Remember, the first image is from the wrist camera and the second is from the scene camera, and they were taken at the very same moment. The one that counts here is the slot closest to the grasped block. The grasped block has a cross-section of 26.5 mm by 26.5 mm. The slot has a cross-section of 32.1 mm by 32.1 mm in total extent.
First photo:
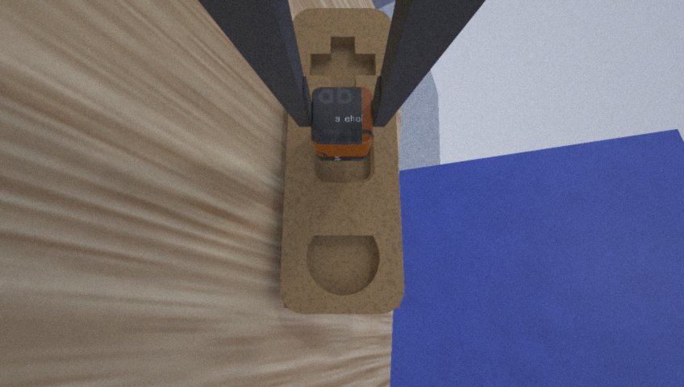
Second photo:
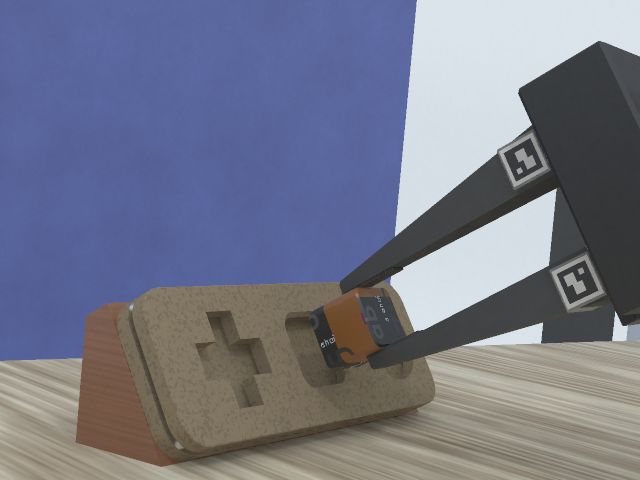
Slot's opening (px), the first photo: (342, 152)
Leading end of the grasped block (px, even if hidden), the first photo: (342, 137)
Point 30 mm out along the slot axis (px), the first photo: (343, 129)
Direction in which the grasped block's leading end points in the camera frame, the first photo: [0.00, 0.18, 0.98]
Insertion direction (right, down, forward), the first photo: [0.00, 0.21, 0.98]
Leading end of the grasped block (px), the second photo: (333, 340)
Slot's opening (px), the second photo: (318, 349)
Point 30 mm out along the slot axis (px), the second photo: (371, 321)
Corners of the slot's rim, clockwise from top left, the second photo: (283, 316), (326, 313), (351, 380), (309, 387)
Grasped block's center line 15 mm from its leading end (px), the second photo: (361, 326)
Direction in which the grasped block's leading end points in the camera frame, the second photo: [-0.76, 0.43, 0.49]
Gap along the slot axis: 11.9 mm
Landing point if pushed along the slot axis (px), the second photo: (313, 350)
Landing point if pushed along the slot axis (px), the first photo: (342, 145)
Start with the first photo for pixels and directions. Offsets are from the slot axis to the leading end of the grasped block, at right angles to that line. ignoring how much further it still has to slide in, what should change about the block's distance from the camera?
make it closer
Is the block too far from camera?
Yes
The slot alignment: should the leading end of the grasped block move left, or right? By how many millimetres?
0.6 mm right
